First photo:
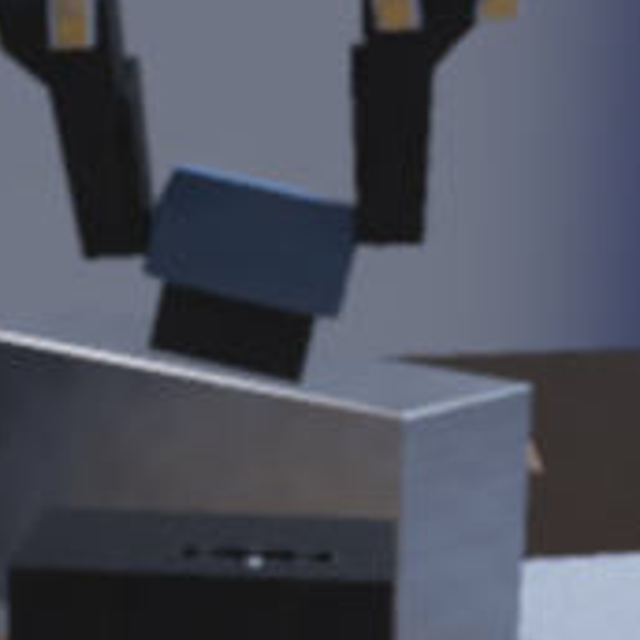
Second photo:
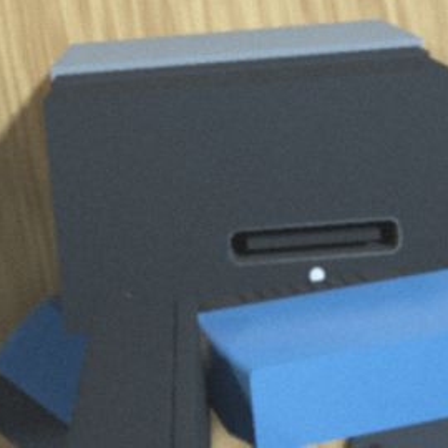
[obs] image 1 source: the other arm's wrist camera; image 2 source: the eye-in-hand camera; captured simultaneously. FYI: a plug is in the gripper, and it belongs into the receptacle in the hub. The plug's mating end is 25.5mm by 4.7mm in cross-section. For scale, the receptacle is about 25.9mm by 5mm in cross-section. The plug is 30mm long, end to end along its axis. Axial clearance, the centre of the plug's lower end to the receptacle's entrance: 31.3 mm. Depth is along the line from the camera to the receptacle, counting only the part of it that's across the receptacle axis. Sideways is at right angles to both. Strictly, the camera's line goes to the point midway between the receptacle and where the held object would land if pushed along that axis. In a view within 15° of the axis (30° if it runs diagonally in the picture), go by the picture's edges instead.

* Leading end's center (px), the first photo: (224, 365)
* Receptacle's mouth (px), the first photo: (257, 554)
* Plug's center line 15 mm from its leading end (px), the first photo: (245, 275)
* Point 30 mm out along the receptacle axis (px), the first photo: (259, 376)
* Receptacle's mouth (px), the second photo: (314, 241)
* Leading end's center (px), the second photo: (297, 301)
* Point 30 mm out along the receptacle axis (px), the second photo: (344, 307)
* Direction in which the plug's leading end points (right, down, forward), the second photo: [-0.21, -0.06, 0.98]
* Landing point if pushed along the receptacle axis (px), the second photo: (275, 232)
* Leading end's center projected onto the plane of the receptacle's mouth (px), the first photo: (222, 550)
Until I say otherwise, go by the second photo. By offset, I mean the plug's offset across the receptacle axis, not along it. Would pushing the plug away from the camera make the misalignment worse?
No
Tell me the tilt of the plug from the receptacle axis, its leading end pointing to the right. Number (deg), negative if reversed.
-12
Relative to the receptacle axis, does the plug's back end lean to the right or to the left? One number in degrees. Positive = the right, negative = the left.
12
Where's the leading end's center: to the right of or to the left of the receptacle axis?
Left
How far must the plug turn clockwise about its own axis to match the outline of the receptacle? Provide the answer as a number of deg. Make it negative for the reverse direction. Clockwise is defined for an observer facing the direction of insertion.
1
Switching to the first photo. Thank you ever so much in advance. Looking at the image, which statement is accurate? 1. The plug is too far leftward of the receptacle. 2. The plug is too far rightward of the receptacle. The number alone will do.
1
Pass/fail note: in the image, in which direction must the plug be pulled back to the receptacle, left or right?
Right
